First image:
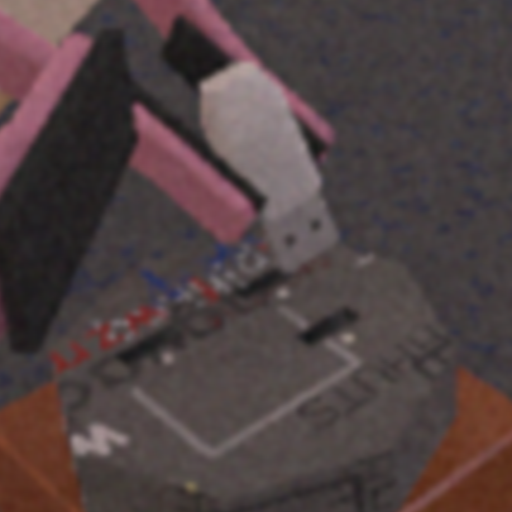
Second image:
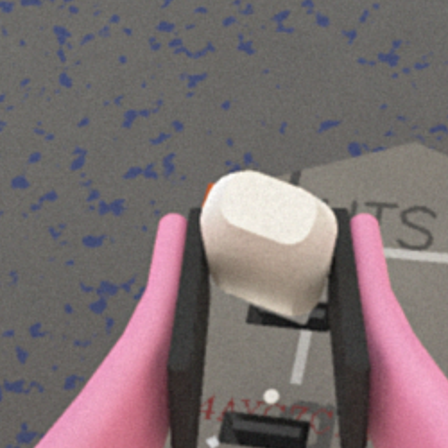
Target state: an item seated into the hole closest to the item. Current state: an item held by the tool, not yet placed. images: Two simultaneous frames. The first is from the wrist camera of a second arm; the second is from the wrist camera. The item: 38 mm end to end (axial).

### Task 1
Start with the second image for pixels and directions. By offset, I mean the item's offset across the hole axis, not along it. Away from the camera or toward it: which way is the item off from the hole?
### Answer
toward
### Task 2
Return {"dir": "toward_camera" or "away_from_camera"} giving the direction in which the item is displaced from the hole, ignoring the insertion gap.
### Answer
{"dir": "toward_camera"}
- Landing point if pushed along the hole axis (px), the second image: (283, 341)
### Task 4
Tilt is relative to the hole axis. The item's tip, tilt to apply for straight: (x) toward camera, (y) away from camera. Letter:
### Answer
x
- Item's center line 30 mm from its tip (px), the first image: (245, 115)
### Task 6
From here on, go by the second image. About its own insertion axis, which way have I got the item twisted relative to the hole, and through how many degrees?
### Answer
Clockwise, through 11 degrees.
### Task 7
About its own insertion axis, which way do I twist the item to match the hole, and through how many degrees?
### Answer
Counterclockwise, through 11 degrees.
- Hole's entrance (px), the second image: (289, 313)
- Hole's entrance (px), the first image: (328, 326)
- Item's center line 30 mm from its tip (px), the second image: (268, 229)
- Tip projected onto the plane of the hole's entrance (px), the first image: (312, 315)
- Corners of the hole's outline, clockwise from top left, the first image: (293, 335), (345, 305), (363, 316), (311, 347)
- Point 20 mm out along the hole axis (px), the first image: (323, 237)
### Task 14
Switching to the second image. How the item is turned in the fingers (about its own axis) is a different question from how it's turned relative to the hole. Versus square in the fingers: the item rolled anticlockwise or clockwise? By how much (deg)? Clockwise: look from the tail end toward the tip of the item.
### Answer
Clockwise, 21 degrees
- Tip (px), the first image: (308, 253)
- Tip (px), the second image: (268, 293)
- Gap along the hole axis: 14.2 mm
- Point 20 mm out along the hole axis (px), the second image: (269, 241)
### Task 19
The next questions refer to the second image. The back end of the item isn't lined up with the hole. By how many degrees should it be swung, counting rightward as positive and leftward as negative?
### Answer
-4°
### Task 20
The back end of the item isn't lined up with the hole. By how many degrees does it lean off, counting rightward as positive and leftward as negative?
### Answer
+4°
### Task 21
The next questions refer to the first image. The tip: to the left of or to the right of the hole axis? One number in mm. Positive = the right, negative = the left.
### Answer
-2.8
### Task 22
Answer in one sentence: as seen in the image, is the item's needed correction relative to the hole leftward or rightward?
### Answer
Its needed correction is rightward.
